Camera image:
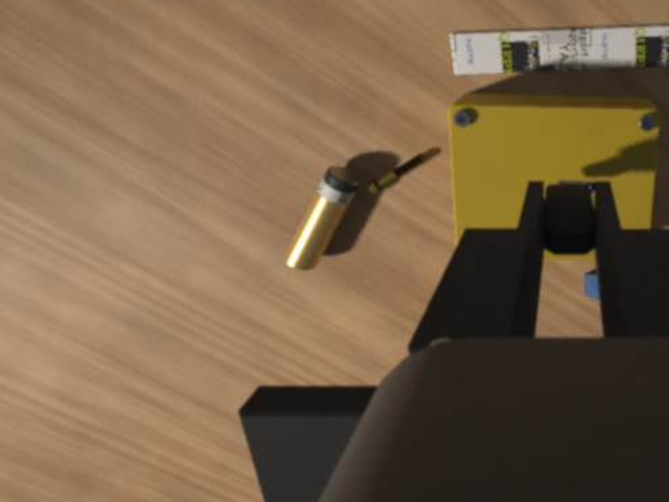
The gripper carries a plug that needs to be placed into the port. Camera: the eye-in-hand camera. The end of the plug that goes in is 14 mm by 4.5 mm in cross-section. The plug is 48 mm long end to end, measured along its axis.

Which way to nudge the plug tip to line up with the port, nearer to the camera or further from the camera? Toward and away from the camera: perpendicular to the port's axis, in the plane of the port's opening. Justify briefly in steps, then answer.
Tip at (567, 188), port at (577, 188)
Gap along the axis ≈ 7.7 mm
Pushed straight in, it lands at (567, 182)
Its miss has a component of 7.1 px nearer to the camera
Scale that way ≈ 2.3 px/mm
Offset = 7.1 / 2.3 = 3.1 mm
Answer: further

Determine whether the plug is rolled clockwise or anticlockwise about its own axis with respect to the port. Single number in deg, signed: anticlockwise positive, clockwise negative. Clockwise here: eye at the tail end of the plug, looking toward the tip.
1

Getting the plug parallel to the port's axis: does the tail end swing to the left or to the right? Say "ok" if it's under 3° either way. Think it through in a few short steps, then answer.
Tip at (567, 188)
30 mm back along its center line: (569, 220)
If it were straight, that would be at (569, 219)
The difference has a component of 0.6 px to the left
At about 2.99 px/mm, that's 0.6 / 2.99 = 0.2 mm
Its tail end leans asin(0.2 / 30) = 0° that way
Answer: ok
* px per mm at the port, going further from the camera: 2.3
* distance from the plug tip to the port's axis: 5.1 mm
